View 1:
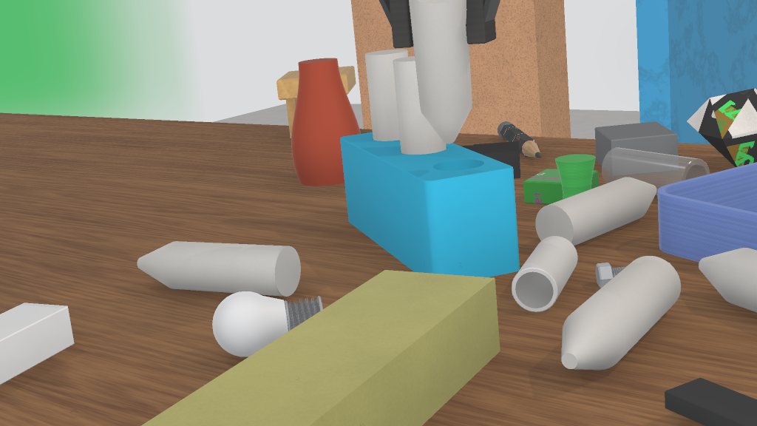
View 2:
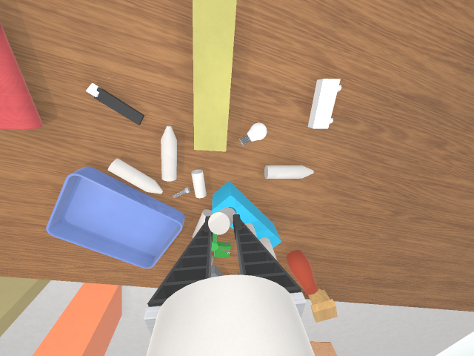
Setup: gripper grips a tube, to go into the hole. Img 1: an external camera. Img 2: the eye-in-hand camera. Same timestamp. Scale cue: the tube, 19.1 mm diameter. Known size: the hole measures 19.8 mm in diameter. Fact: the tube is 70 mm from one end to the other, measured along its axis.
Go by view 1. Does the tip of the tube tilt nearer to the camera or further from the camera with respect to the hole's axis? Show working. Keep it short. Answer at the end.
If it were straight, the tube would be seen about 79° from end-on
It's seen about 47° from end-on
Its rear end leans 79 - 47 = 32° nearer to the camera, so its tip points further from the camera
So: further
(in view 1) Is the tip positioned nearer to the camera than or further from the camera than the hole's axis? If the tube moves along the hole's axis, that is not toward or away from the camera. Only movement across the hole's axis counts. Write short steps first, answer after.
View 1: tip at [449, 139], hole at [458, 164]
View 2: tip at [229, 213], hole at [229, 213]
Let g be the gap along the axis, d the offset away from view 1's camera, and s the offset to the right in view 1
s ≈ -2.9 mm
In view 1 it looks 9.8 mm out along the axis: 0.98 g + 0.21 d = 9.8
In view 2 it looks 0.9 mm out along the axis: 0.61 g + 0.76 d + 0.22 s = 0.9
Solving: g = 11.6 mm, d = -7.2 mm
So: nearer
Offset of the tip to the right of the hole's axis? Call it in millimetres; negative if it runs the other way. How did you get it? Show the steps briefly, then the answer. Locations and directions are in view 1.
Tip at [449, 139], hole at [458, 164]
Gap along the axis ≈ 11.6 mm
Pushed straight in, it lands at [451, 169]
Its miss has a component of 7.5 px to the left
Scale that way ≈ 2.62 px/mm
Offset = 7.5 / 2.62 = 2.9 mm
So: -2.9
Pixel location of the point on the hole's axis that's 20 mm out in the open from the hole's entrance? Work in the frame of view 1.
[454, 113]
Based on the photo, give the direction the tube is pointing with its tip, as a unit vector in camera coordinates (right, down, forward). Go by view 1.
[0.11, 0.68, 0.73]
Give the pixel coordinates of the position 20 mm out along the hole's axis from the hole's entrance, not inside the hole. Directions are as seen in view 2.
[230, 223]
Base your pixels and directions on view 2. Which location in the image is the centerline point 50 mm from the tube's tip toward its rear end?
[222, 219]
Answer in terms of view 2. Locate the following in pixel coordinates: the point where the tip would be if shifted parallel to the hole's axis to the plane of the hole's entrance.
[229, 208]
